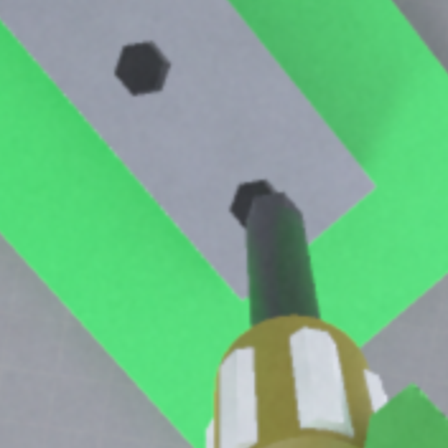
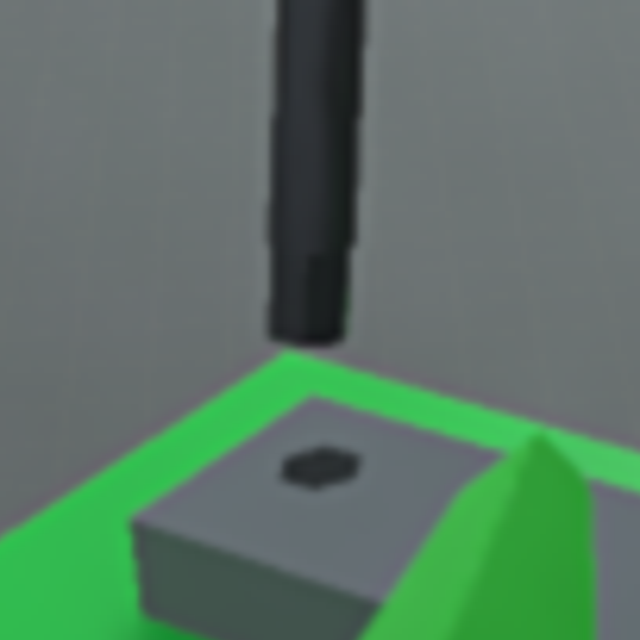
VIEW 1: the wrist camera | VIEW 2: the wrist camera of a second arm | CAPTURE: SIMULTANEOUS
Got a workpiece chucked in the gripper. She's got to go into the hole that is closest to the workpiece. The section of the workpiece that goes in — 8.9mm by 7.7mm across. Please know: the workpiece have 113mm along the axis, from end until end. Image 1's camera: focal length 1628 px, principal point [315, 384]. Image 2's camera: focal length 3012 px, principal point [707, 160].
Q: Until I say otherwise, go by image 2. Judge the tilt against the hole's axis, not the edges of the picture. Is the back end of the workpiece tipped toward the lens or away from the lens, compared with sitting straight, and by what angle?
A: Away from the lens, 8.9°
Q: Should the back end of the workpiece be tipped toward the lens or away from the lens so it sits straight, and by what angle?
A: Toward the lens, 8.9°
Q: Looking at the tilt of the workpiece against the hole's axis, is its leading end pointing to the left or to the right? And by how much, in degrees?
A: 7.0 degrees left
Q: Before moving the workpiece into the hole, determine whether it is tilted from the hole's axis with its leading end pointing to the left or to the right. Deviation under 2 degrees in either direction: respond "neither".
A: Left
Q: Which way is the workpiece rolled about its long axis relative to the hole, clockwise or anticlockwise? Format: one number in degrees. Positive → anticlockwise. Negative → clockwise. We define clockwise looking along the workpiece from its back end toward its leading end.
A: 1.9
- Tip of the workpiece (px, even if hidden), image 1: [273, 217]
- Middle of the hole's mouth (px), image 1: [256, 205]
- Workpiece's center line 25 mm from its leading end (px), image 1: [278, 262]
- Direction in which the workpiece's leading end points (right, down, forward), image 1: [-0.05, -0.35, 0.93]
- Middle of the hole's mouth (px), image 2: [320, 467]
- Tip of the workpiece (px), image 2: [308, 337]
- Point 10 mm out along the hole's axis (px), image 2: [312, 382]
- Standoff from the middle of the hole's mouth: 1.52 cm
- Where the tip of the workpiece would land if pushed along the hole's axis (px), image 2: [320, 467]
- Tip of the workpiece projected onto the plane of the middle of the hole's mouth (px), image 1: [257, 205]
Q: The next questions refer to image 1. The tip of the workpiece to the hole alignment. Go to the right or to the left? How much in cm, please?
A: 0.01 cm left
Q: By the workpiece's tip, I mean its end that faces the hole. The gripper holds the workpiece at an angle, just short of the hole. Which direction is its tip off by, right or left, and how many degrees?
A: Right, 8.4 degrees
